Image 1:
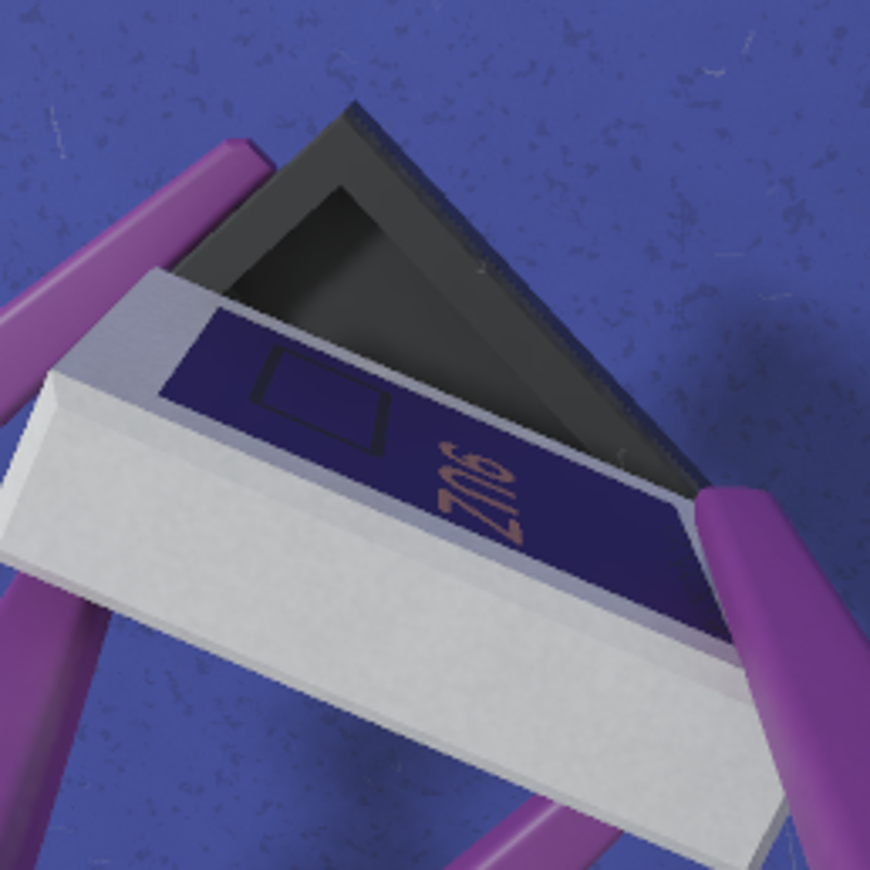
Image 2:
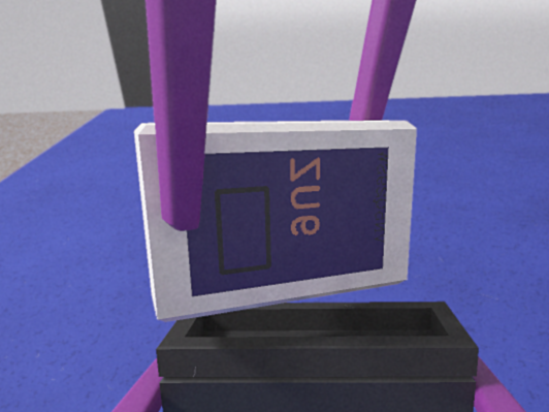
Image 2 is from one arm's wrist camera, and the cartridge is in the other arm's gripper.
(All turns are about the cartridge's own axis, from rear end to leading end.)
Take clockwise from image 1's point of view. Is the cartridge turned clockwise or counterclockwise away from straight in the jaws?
clockwise
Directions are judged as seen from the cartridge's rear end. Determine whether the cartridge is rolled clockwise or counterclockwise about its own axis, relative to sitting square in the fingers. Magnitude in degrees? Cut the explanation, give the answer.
clockwise, 25 degrees
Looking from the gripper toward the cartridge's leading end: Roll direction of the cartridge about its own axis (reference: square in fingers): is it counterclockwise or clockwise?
clockwise
